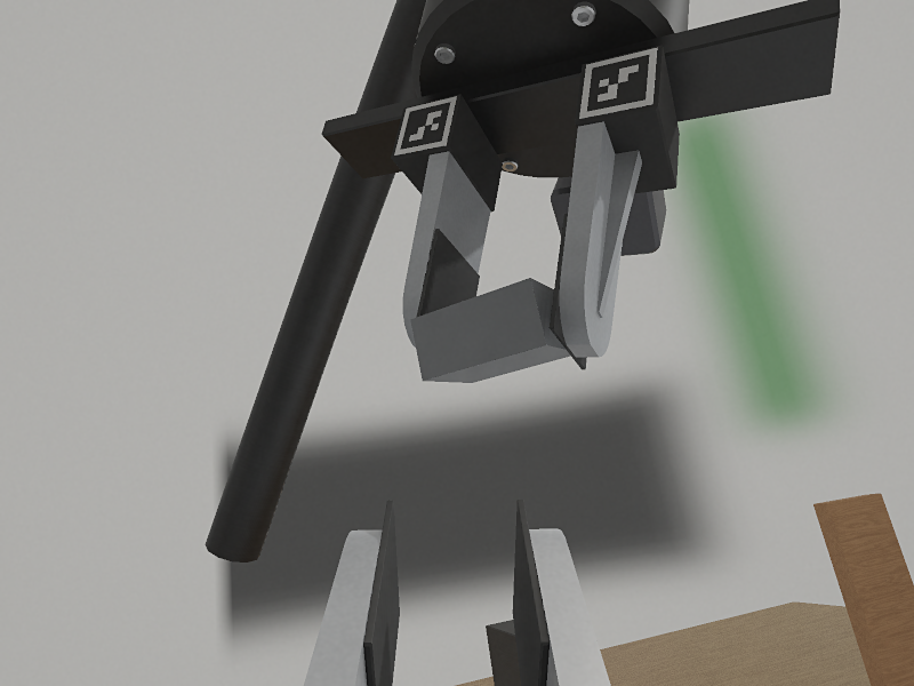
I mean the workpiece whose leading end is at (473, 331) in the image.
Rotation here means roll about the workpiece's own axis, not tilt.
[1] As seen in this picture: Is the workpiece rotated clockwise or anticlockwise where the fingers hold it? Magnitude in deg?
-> 15° anticlockwise

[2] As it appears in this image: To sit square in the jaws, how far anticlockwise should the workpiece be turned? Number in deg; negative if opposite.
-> -15

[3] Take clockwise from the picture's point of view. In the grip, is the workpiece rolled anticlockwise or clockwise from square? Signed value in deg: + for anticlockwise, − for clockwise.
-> 15

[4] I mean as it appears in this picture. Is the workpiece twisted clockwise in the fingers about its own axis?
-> no
